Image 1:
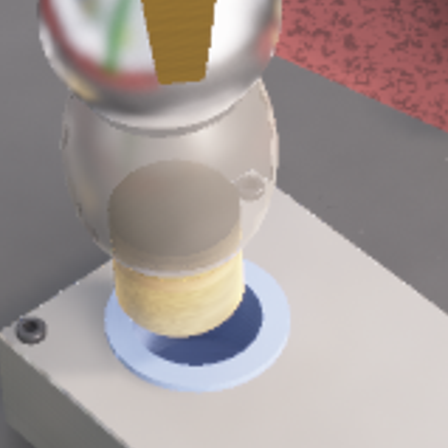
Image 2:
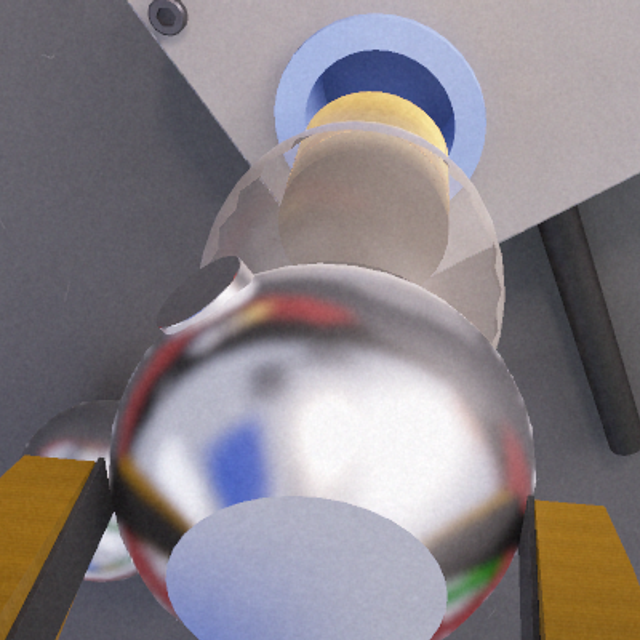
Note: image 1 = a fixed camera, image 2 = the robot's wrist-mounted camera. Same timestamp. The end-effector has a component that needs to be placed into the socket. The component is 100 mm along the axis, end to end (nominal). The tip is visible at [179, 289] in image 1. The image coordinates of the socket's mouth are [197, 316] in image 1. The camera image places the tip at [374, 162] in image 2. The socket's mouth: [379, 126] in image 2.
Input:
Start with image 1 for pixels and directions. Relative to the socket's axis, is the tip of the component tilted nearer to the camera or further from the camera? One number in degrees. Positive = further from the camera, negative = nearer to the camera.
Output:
2
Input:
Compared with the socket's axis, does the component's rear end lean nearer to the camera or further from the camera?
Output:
nearer
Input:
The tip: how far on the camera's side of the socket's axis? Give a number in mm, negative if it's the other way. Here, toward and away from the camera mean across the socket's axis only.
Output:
0
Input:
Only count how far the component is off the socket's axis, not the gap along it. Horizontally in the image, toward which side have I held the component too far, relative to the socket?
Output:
The left.
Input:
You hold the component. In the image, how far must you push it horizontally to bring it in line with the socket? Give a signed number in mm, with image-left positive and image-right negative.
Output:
-3 mm
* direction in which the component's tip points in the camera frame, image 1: [0.08, 0.75, 0.66]
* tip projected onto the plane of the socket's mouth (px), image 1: [181, 317]
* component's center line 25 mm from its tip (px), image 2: [364, 228]
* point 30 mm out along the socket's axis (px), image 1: [192, 217]
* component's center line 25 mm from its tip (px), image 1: [173, 209]
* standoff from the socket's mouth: 9 mm
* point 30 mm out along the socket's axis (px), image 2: [361, 196]
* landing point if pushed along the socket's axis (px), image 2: [379, 143]
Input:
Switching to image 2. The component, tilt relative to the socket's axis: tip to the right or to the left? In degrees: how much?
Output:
2 degrees left
